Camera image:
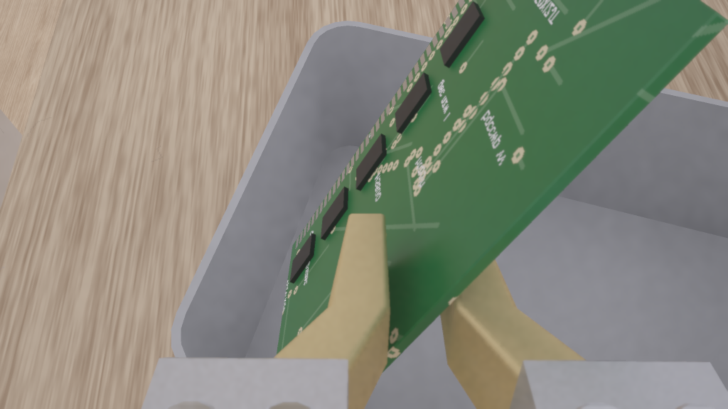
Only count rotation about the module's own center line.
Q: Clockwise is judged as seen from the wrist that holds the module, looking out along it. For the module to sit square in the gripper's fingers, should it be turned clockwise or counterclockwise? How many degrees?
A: 30° counterclockwise
